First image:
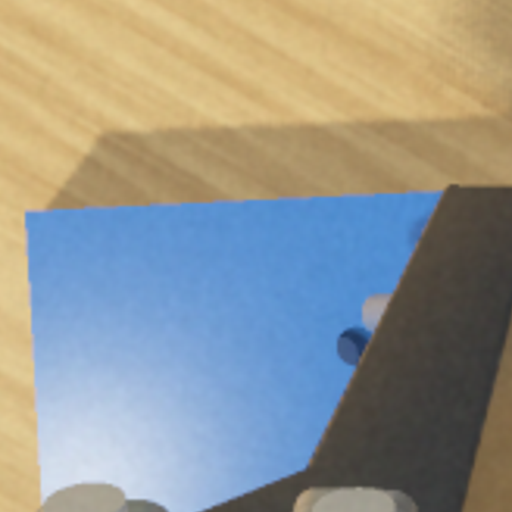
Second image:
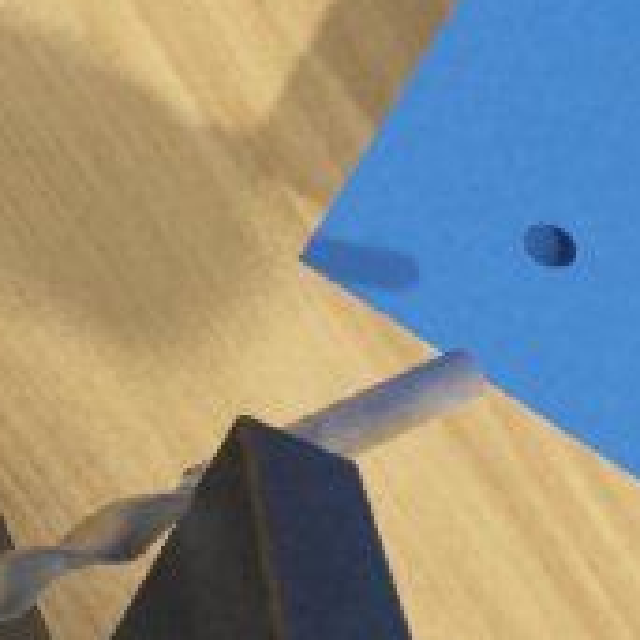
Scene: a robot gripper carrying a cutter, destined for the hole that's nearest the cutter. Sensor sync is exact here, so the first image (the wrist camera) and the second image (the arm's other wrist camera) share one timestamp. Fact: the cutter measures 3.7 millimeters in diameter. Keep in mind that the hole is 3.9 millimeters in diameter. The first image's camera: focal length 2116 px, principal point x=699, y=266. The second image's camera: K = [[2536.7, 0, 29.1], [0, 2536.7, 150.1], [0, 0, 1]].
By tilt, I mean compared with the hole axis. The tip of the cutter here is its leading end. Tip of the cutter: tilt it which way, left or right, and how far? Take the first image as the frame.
25.0° to the right
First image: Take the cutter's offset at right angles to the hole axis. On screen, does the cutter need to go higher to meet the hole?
No
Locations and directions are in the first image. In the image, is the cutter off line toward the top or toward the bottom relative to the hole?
Toward the top
